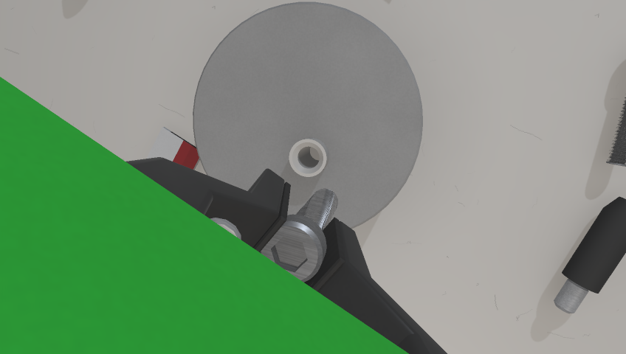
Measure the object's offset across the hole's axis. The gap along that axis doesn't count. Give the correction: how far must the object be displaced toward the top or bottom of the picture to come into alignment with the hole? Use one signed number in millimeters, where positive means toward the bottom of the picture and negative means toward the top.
-7.9 mm

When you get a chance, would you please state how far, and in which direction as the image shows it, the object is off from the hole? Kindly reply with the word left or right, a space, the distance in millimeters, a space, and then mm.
right 12.5 mm

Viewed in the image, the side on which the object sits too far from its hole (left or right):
Right
